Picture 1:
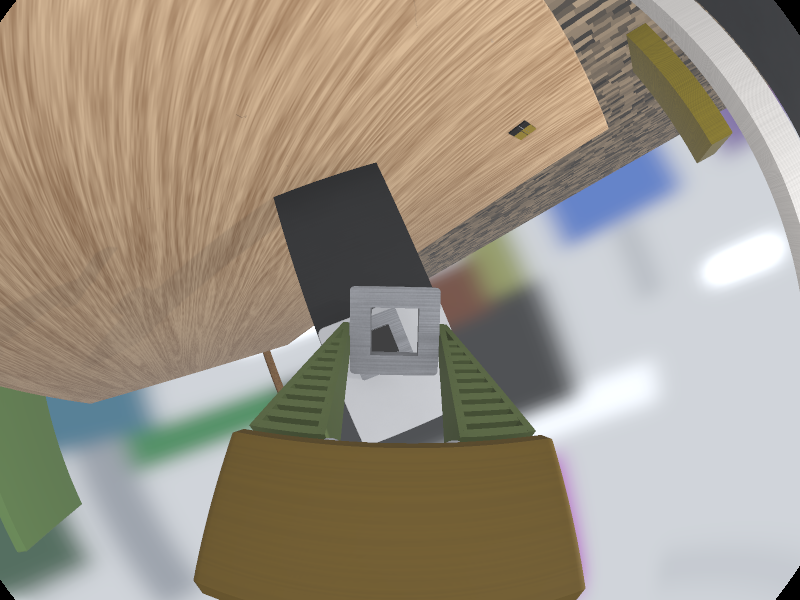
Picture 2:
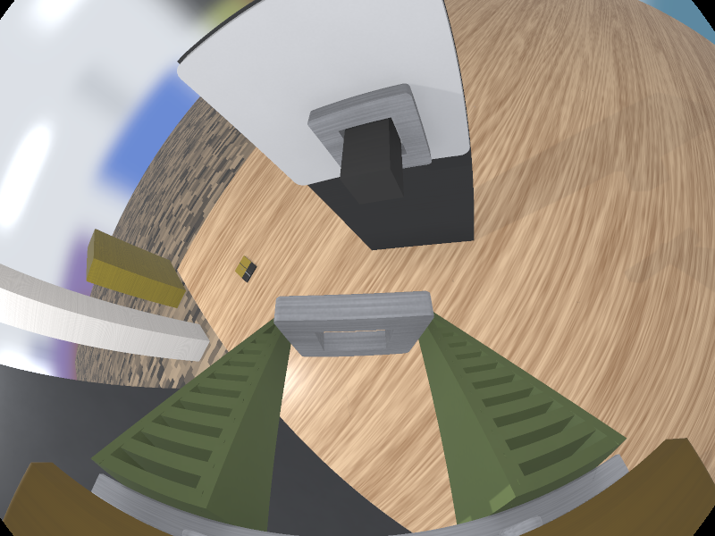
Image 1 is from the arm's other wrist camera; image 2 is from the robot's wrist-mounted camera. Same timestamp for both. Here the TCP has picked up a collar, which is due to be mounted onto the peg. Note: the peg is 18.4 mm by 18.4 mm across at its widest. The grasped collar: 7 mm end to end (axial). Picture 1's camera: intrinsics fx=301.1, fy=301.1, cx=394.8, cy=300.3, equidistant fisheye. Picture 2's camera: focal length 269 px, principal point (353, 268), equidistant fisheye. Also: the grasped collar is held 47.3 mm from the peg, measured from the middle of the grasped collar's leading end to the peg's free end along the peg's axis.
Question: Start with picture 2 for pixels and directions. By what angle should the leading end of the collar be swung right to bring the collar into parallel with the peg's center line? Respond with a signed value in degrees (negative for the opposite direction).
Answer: 5

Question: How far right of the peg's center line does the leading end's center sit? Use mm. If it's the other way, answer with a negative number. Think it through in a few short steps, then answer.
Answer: Leading end at (354, 321), peg at (373, 188)
Gap along the axis ≈ 47.3 mm
Pushed straight on, it lands at (360, 195)
Its miss has a component of 12.4 px left
Scale that way ≈ 2.68 px/mm
Offset = 12.4 / 2.68 = 4.6 mm
=> -4.6

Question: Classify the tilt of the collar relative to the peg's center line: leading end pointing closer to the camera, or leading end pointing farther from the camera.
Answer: farther

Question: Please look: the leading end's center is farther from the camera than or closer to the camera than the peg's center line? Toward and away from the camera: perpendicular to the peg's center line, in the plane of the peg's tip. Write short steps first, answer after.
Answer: Leading end at (354, 321), peg at (373, 188)
Gap along the axis ≈ 47.3 mm
Pushed straight on, it lands at (360, 195)
Its miss has a component of 7.6 px farther from the camera
Scale that way ≈ 1.47 px/mm
Offset = 7.6 / 1.47 = 5.2 mm
=> farther

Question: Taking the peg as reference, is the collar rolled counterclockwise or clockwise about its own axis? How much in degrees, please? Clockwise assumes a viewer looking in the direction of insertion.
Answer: clockwise, 23°
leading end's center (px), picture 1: (394, 329)
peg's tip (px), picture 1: (380, 342)
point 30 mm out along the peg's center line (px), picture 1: (382, 341)
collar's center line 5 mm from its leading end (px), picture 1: (394, 331)
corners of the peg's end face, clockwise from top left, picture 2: (339, 179), (390, 168), (403, 197), (359, 204)
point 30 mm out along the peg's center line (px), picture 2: (371, 266)
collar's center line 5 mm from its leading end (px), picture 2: (354, 335)
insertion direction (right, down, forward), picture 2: [0.05, -0.95, 0.30]
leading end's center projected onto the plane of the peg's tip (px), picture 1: (387, 334)
